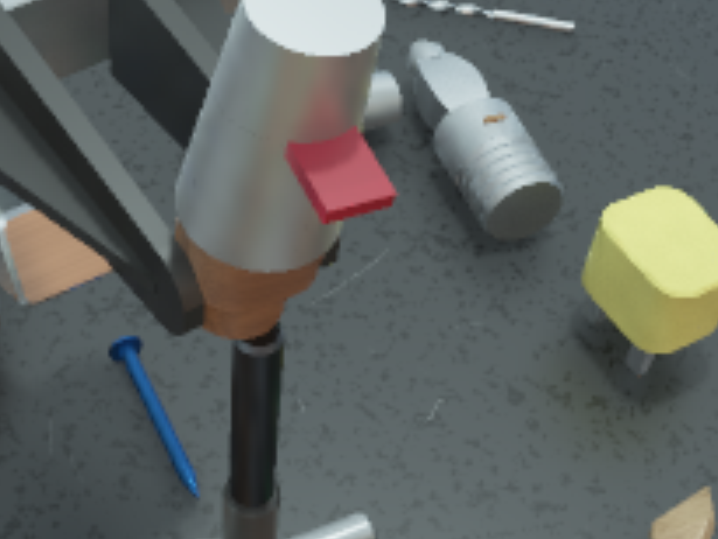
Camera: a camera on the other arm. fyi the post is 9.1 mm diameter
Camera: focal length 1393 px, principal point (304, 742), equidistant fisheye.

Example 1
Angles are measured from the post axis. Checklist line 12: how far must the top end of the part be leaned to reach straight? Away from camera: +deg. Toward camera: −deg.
6°
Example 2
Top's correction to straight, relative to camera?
6° away from the camera.
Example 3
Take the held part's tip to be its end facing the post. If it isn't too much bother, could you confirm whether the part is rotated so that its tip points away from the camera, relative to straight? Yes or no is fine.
Yes
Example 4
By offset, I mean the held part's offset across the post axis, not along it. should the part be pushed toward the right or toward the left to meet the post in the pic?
toward the right
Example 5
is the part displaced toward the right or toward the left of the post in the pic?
toward the left
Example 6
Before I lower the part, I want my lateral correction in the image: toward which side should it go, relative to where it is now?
The right.
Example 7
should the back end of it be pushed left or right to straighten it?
left
